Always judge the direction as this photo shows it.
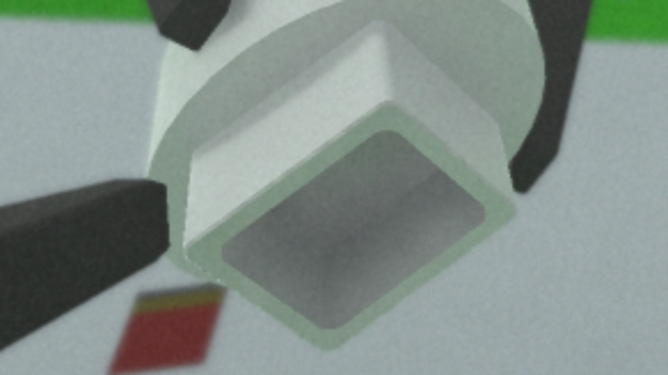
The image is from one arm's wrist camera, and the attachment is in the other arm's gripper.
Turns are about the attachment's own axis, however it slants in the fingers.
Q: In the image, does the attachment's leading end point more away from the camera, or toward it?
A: toward
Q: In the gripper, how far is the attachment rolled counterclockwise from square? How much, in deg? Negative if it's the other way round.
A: -17
